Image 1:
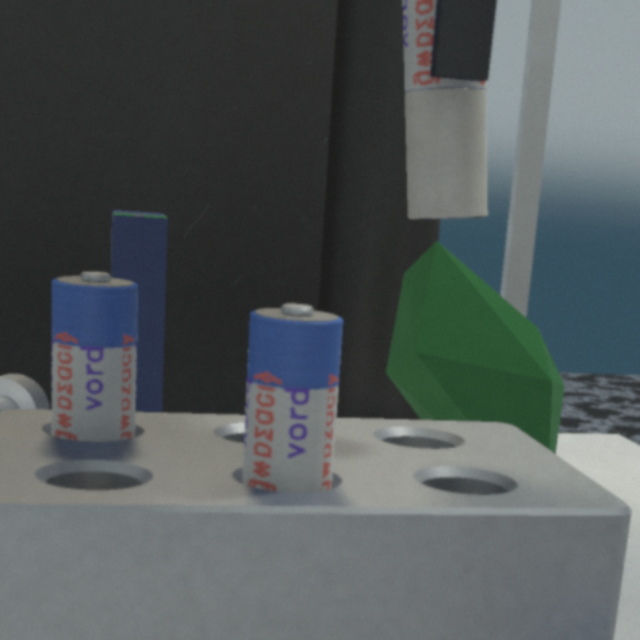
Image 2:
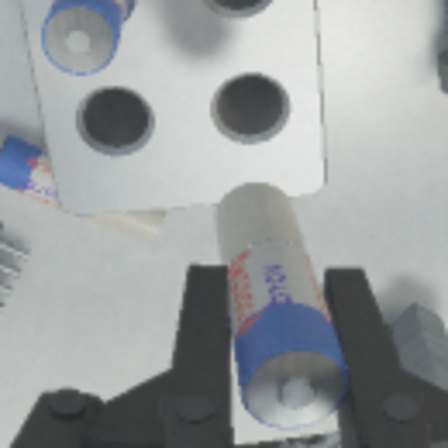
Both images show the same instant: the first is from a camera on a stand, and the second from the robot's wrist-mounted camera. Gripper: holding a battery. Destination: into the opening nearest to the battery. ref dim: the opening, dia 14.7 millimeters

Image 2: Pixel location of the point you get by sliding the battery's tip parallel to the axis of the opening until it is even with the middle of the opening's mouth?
[244, 114]

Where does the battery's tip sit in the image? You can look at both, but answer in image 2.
[254, 217]

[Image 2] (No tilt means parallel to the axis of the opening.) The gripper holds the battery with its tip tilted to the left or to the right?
The tip is tilted to the left.

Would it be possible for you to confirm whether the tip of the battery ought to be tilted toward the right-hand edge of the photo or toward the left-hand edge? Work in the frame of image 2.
It ought to be tilted toward the right-hand edge.

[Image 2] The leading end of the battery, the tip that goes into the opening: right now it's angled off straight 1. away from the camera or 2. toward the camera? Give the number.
1

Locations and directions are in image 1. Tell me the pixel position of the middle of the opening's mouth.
[419, 437]

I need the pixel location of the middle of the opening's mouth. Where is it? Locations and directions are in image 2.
[250, 109]

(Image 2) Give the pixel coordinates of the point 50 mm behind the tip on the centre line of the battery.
[295, 390]

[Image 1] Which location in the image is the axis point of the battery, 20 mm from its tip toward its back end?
[445, 101]

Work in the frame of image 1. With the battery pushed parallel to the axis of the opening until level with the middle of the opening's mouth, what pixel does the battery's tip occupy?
[427, 439]

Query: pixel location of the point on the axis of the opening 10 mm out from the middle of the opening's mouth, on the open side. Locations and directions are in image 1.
[423, 385]

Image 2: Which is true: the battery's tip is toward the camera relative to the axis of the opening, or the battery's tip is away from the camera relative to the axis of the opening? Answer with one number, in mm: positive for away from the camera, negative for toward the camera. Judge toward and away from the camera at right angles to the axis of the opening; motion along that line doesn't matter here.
+1.2

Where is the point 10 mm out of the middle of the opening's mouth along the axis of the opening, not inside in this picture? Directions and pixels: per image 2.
[253, 130]

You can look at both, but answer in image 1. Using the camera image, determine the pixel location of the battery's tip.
[447, 218]

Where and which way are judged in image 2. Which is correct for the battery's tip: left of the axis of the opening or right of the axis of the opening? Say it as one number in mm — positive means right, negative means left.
-1.5

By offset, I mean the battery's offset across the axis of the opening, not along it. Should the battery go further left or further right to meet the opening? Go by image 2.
right

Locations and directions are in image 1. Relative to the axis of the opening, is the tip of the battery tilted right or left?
Right
